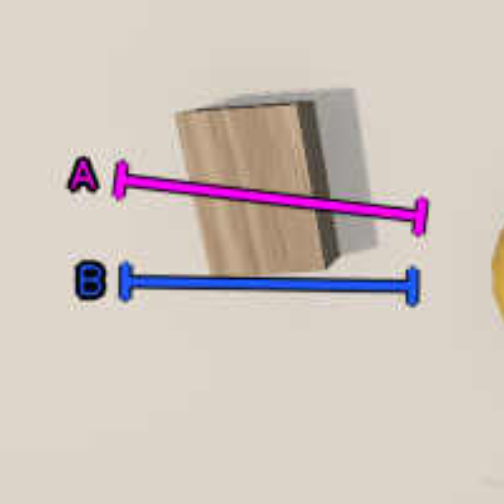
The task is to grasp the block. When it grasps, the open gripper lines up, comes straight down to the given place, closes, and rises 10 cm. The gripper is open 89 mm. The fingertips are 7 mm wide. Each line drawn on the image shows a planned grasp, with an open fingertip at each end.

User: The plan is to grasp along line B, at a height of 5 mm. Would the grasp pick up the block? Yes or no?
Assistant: No
